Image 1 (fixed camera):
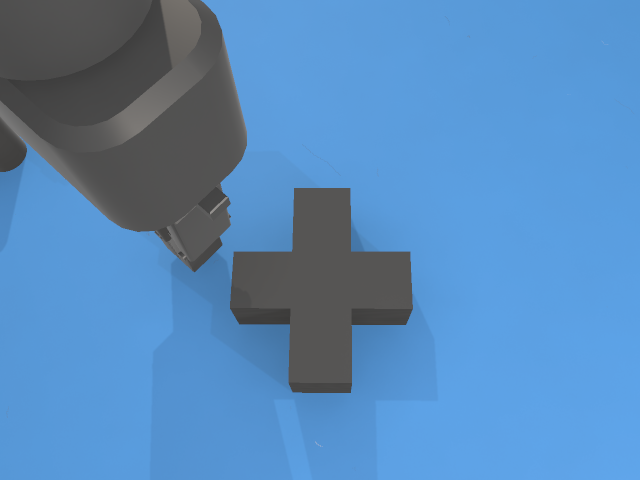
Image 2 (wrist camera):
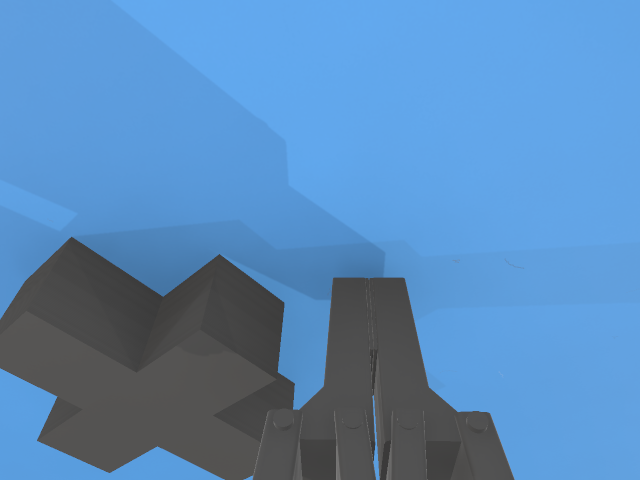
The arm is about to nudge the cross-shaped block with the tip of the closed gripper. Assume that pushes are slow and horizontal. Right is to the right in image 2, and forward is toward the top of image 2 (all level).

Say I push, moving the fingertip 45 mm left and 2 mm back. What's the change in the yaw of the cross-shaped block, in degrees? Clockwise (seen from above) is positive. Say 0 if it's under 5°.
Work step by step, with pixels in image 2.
The push goes from (367, 302) to (220, 304).
In image 2, it goes mostly left.
The center of mass is at (160, 372). Projected to the push's height, it's at (166, 351).
The push's line passes above the center of mass.
Pushing left, above the center of mass, turns it counterclockwise.
Answer: -16

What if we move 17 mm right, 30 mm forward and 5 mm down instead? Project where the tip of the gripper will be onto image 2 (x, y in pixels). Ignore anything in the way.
(433, 215)

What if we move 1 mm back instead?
(367, 304)

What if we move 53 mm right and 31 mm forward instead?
(575, 223)
